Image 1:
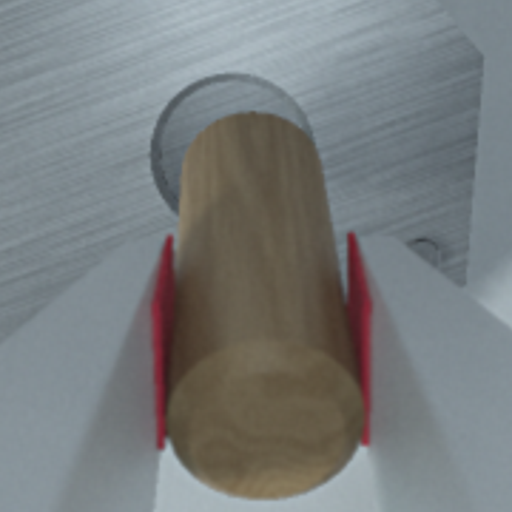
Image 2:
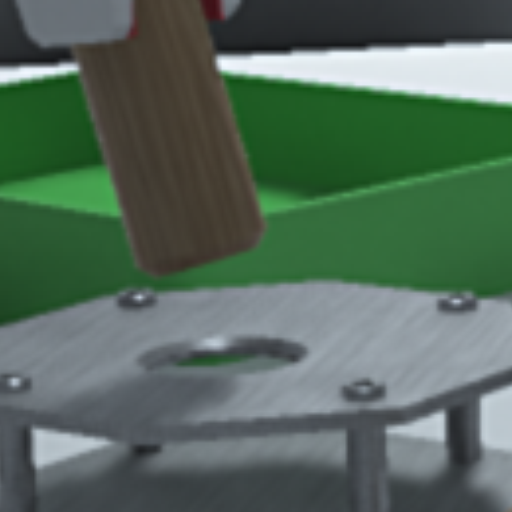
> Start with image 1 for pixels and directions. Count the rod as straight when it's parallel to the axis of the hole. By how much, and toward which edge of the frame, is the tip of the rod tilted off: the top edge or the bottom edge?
16° toward the top edge
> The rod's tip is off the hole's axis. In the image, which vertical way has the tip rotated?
Up
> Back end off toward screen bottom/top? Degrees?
Toward screen bottom, 16°
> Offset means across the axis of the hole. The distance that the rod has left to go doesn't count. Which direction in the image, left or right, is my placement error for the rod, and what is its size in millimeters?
Right, 2 mm
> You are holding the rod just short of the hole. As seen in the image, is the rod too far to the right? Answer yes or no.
Yes
